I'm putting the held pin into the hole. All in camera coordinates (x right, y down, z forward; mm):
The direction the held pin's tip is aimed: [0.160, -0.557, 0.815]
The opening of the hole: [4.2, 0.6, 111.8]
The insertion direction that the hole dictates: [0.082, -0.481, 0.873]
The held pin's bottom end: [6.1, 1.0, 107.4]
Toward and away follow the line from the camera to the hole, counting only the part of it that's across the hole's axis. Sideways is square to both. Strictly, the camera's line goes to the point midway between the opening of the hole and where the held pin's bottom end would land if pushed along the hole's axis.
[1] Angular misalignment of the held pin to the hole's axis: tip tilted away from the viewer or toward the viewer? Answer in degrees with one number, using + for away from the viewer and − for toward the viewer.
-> -6

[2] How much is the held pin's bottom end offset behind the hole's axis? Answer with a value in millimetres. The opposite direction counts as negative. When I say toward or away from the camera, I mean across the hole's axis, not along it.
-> -1.9

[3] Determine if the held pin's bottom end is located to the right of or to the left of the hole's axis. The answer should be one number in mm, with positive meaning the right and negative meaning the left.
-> 2.1
